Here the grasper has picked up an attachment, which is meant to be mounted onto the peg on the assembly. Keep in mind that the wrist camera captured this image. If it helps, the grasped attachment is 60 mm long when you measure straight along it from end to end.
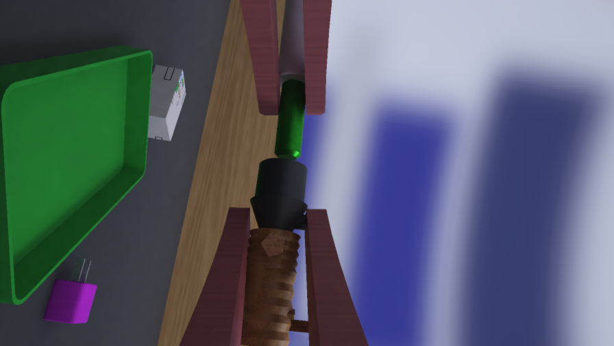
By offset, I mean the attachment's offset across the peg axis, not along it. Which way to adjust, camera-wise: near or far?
Near.
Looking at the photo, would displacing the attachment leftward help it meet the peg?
No
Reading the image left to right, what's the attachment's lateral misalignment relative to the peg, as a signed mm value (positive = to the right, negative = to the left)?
-1 mm
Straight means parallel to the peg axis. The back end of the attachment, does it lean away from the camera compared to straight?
No
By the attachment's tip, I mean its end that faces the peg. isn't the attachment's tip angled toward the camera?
no
